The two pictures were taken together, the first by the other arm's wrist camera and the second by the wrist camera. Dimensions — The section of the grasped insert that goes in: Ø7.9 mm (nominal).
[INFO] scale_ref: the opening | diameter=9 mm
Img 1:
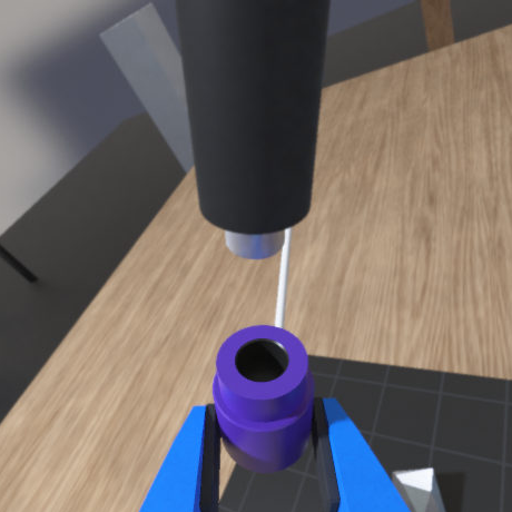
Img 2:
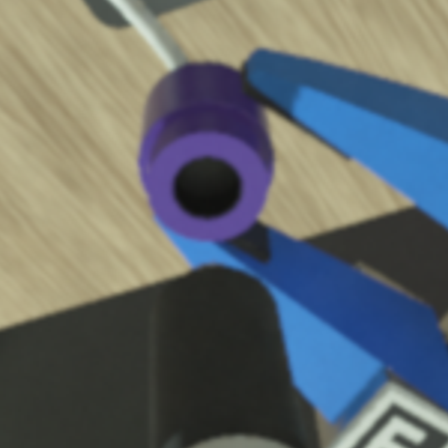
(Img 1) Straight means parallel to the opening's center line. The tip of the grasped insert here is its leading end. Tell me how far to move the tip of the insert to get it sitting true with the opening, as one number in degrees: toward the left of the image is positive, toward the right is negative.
-2.0°
